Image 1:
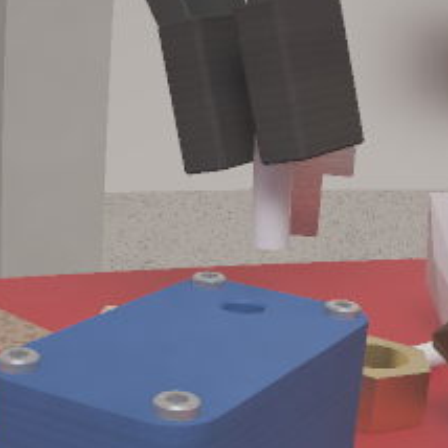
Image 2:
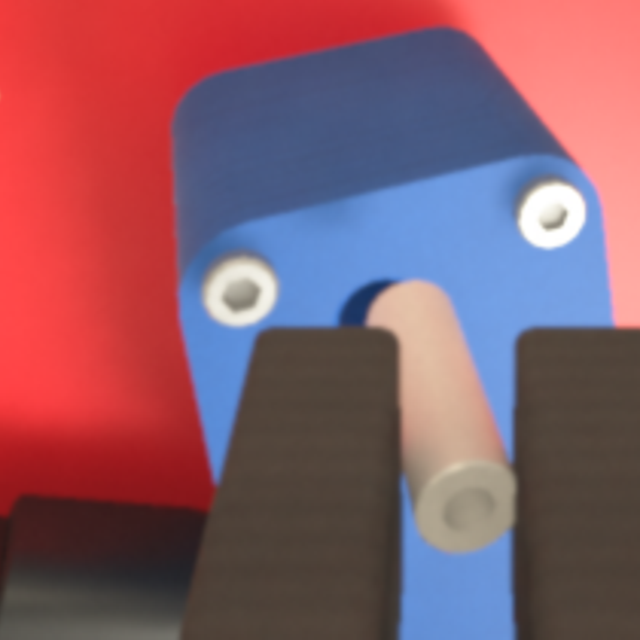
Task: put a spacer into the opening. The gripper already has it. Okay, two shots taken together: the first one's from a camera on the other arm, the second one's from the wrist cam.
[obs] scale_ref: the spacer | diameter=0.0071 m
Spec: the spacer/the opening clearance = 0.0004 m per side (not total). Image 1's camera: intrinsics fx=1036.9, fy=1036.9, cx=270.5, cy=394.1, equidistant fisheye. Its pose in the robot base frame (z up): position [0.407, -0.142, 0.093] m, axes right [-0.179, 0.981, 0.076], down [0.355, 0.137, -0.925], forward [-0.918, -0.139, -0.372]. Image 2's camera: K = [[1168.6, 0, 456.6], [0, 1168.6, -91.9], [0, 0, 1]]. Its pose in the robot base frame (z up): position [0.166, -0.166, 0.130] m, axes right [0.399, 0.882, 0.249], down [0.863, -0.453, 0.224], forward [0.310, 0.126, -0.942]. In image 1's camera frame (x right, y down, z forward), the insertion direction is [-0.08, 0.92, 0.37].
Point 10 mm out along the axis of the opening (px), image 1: [246, 253]
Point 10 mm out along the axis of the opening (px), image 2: [405, 389]
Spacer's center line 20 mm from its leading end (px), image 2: [466, 499]
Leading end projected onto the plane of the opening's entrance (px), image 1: [265, 299]
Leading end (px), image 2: [410, 319]
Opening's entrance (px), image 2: [382, 322]
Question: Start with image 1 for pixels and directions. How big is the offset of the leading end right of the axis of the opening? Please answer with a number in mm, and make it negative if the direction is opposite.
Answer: 4.2
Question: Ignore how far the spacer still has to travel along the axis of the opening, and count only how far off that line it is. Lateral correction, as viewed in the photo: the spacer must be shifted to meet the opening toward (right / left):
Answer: Left
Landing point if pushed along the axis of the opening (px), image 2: [385, 254]
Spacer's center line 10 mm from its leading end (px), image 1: [272, 192]
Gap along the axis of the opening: 10.5 mm
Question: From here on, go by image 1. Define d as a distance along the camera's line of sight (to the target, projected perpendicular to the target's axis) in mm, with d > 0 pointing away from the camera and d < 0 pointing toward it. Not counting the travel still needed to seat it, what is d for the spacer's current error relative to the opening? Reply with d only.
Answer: 5.3
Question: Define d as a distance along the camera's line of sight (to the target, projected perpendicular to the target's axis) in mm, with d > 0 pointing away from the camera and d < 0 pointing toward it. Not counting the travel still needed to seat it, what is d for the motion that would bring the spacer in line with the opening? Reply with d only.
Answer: -5.3
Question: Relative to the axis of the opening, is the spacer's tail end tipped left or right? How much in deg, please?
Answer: Left, 2 deg
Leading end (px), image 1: [270, 245]
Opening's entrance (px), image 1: [242, 305]
